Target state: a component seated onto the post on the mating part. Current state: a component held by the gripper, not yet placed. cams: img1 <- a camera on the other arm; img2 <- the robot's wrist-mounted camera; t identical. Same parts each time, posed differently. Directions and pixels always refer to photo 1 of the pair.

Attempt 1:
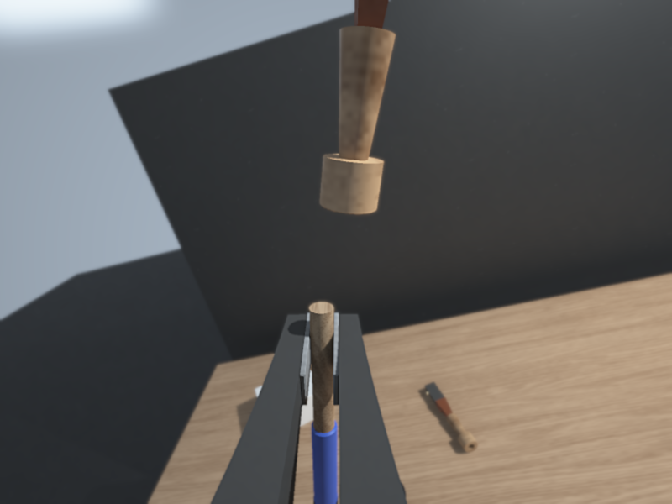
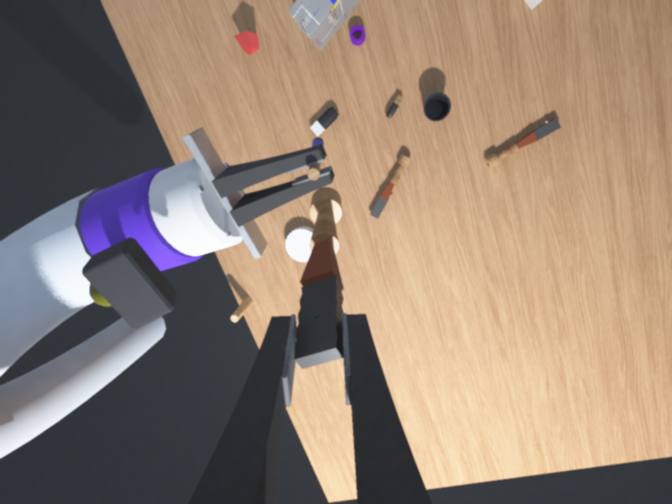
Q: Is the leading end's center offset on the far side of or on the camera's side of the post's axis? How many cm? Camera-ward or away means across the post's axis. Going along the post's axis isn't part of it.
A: Far side, 0.55 cm
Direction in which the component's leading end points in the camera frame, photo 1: [-0.10, 0.92, 0.38]
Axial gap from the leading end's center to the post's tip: 2.96 cm

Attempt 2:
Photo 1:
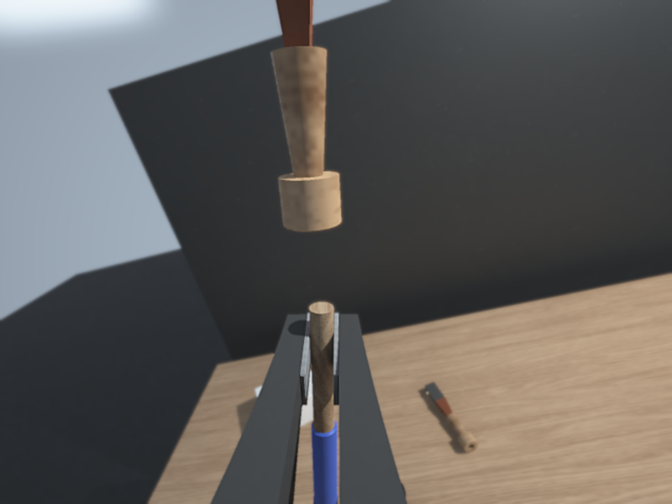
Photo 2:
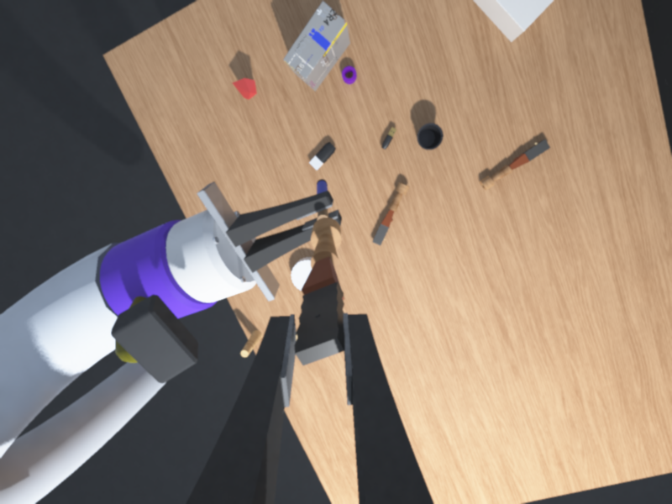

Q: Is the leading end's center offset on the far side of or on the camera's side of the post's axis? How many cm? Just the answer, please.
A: Far side, 0.32 cm
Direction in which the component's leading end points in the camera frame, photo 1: [0.05, 0.93, 0.35]
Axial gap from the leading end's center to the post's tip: 2.52 cm

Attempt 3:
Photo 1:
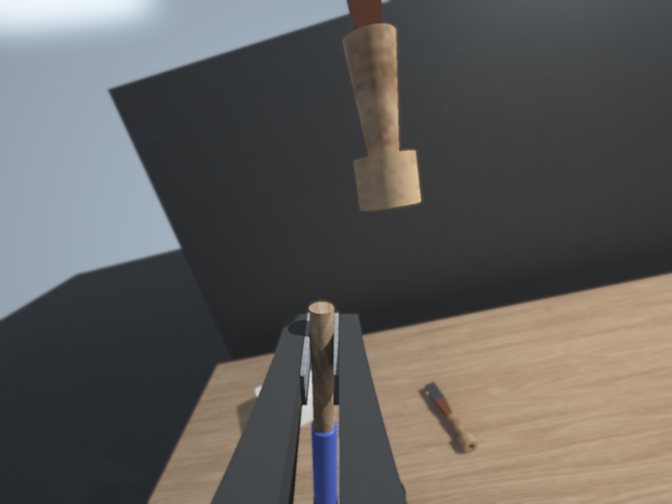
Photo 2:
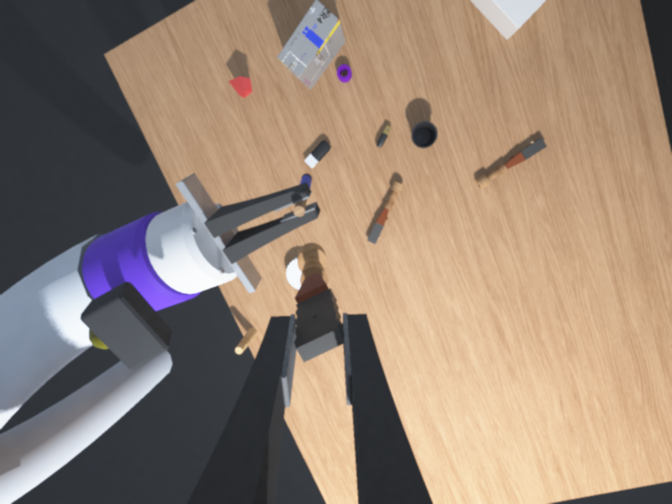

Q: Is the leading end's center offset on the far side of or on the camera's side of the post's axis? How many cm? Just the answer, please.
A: Far side, 0.20 cm
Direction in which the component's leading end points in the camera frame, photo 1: [0.15, 0.97, 0.18]
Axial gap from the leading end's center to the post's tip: 3.04 cm

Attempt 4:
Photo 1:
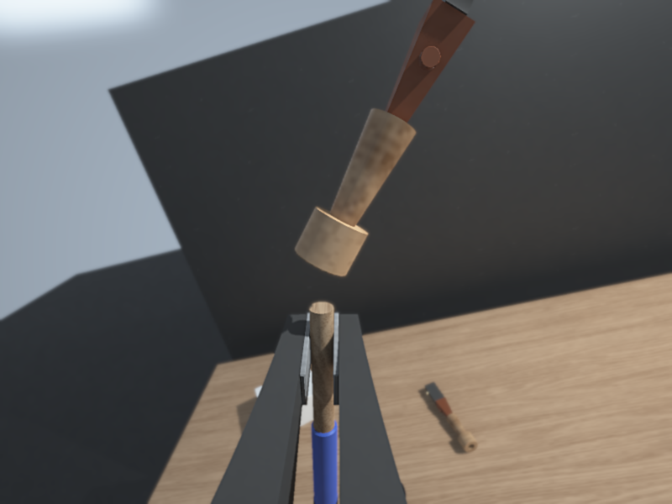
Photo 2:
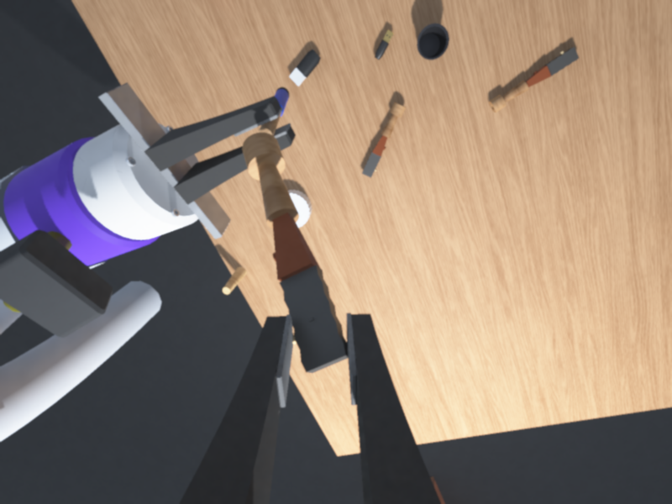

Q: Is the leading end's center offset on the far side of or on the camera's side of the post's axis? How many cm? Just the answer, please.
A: 0.00 cm
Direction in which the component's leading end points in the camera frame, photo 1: [-0.46, 0.87, 0.18]
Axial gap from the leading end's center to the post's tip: 1.47 cm

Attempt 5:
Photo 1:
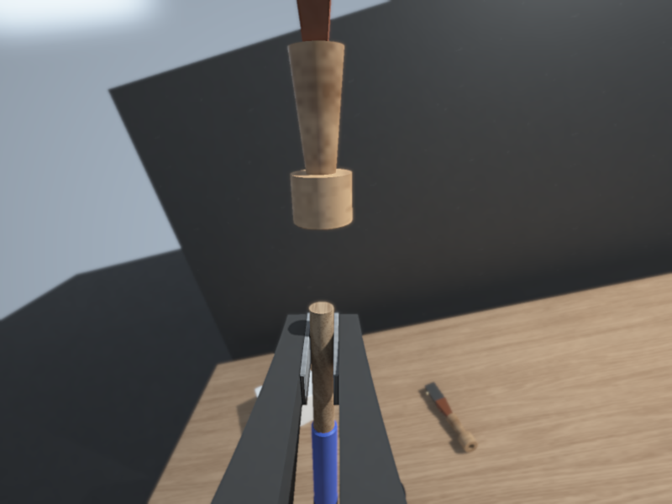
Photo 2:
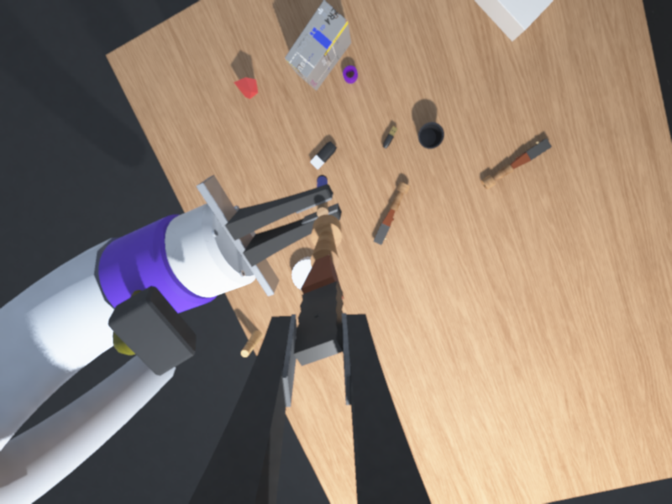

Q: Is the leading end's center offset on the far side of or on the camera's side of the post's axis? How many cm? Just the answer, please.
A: Far side, 0.23 cm
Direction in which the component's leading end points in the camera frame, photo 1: [0.02, 0.93, 0.37]
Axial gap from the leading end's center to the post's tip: 2.60 cm
